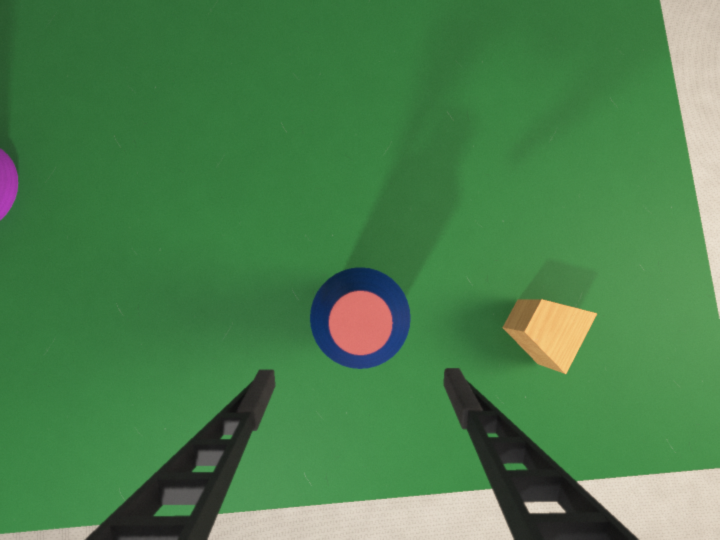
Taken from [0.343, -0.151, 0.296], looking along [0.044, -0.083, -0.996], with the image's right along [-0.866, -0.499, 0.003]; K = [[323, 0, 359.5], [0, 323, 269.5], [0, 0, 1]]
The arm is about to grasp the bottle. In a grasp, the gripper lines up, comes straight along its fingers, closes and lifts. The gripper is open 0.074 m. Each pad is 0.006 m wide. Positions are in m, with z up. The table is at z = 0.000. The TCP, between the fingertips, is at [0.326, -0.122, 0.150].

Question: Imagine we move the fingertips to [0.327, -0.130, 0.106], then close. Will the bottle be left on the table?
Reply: Yes
